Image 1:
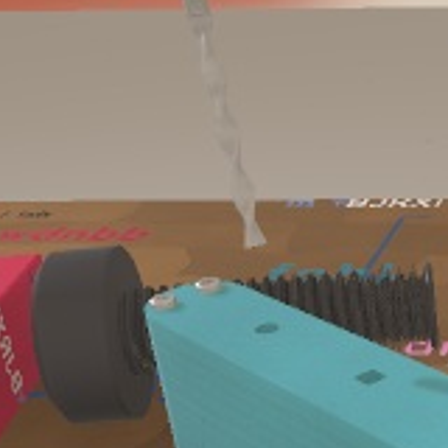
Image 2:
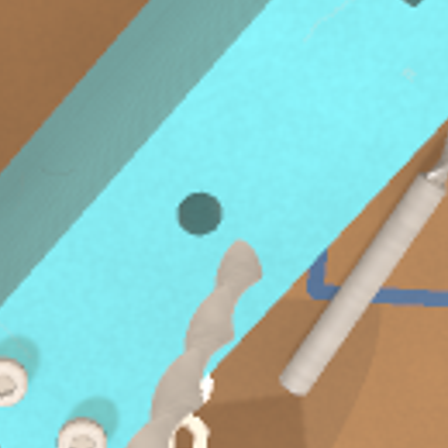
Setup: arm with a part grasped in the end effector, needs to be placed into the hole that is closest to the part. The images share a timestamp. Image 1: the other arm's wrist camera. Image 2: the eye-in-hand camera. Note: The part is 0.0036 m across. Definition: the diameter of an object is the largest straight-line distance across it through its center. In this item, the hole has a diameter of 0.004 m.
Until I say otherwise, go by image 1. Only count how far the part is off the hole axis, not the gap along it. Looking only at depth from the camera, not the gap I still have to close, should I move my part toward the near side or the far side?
Toward the far side.
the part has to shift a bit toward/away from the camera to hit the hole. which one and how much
away, 3.0 mm
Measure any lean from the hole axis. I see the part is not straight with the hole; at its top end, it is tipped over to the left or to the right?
It is tipped to the left.
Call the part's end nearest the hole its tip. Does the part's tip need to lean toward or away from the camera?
It needs to lean away from the camera.
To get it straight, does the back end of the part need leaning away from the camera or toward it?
Toward the camera
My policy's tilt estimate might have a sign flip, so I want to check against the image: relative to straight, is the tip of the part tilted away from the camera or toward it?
The tip is tilted toward the camera.
